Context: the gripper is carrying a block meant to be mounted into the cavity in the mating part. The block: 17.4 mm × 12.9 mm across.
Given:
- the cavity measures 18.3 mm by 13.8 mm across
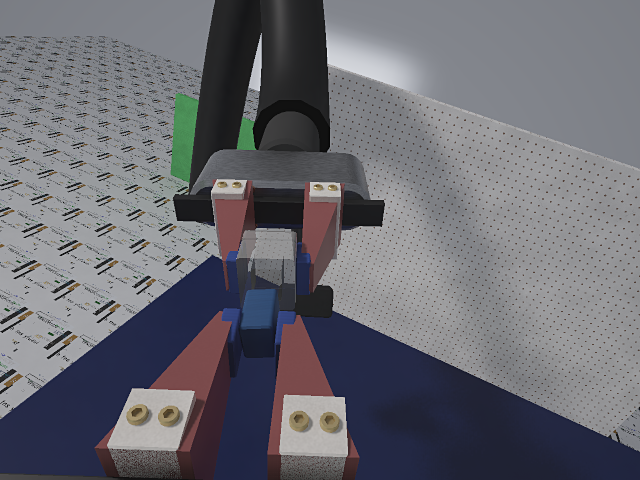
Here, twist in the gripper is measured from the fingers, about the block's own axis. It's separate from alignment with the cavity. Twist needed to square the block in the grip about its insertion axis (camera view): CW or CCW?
CW
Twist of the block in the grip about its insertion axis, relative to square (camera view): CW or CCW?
CCW
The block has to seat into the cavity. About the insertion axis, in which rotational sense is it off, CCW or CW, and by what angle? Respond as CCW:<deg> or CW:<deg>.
CCW:5
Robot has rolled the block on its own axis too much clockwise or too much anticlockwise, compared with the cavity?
anticlockwise
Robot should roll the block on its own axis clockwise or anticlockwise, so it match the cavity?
clockwise
